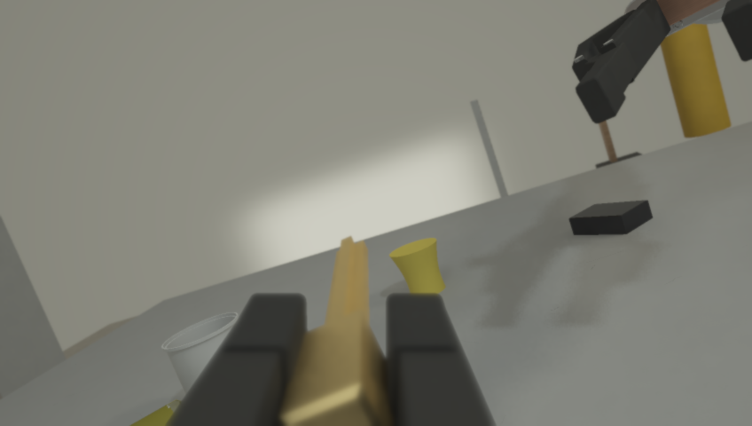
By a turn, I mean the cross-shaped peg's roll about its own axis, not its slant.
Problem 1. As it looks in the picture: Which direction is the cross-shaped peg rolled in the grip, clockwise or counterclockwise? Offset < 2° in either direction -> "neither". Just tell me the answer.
Counterclockwise

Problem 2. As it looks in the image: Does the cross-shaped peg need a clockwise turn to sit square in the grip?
Yes

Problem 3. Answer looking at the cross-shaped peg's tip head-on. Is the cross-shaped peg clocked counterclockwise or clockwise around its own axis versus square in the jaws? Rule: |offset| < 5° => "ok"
Clockwise

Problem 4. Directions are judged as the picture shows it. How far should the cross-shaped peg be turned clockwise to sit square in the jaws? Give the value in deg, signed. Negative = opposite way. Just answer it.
+24
